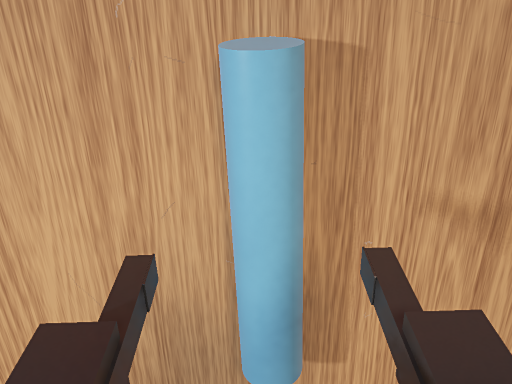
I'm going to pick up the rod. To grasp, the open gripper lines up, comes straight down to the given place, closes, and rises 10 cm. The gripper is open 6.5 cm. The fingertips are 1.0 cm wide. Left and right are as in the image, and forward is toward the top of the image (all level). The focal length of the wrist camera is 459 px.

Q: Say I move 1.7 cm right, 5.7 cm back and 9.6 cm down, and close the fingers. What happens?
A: It's held firmly, and lifts cleanly.
